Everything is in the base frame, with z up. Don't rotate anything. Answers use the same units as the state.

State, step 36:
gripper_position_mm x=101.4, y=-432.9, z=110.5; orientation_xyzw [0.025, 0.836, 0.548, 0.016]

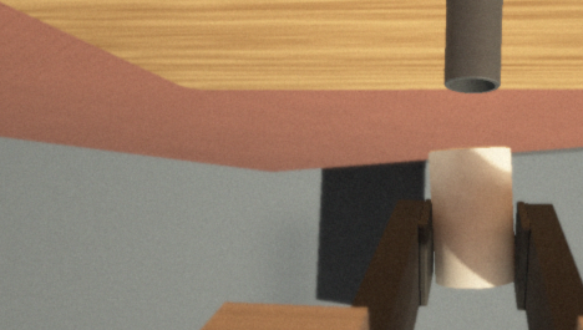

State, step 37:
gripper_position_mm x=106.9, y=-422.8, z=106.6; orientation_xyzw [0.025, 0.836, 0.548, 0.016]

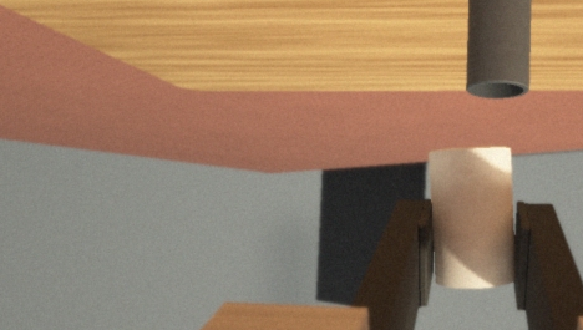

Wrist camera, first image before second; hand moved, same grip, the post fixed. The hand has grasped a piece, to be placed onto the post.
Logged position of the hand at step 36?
x=101.4, y=-432.9, z=110.5
